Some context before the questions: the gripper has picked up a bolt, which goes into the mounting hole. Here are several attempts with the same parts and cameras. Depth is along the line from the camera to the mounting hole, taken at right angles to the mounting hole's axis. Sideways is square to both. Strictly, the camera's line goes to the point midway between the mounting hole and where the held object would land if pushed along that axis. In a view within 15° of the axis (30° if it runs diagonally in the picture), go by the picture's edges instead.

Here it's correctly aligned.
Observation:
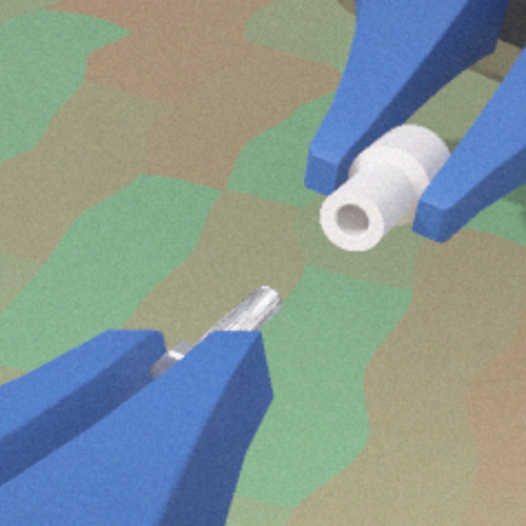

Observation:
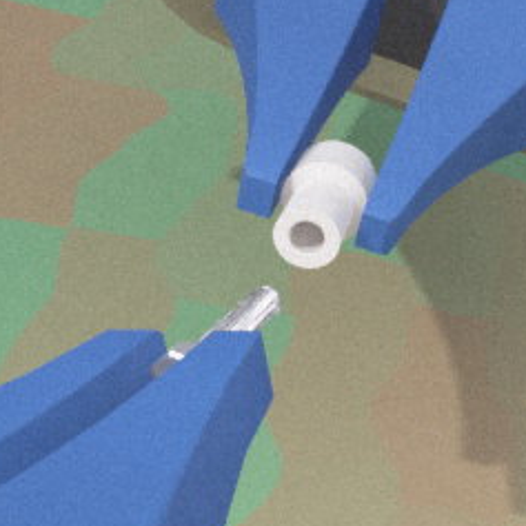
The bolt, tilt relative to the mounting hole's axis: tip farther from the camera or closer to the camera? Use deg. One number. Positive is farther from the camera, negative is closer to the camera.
-6.6
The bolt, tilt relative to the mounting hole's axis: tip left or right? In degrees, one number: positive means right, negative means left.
9.6
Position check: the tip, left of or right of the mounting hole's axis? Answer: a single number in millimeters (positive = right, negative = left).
-1

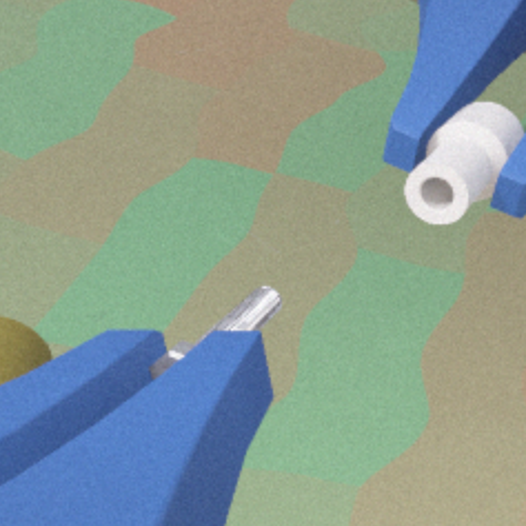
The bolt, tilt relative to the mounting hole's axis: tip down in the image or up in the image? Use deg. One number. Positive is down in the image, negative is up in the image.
0.0
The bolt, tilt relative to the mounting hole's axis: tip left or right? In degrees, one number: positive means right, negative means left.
0.2
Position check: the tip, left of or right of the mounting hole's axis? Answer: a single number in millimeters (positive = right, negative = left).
-10

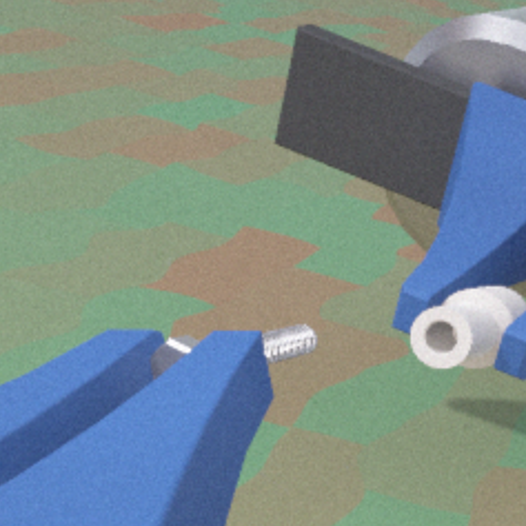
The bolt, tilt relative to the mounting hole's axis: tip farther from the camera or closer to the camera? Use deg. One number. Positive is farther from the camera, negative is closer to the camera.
-11.4
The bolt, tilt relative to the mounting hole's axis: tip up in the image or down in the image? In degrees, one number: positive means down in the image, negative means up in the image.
-1.2
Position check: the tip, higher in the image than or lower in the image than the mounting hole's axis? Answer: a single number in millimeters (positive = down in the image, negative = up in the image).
-3

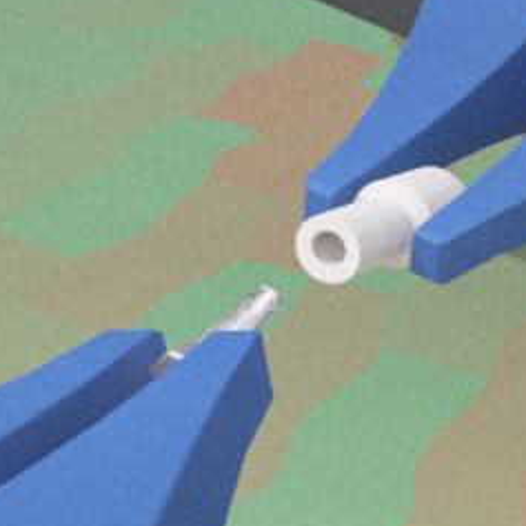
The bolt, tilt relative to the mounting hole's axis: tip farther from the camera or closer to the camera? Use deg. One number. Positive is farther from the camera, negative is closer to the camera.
5.9
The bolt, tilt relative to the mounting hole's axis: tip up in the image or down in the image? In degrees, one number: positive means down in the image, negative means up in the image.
-10.1
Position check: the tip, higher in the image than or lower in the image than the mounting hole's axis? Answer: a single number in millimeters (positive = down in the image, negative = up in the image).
2
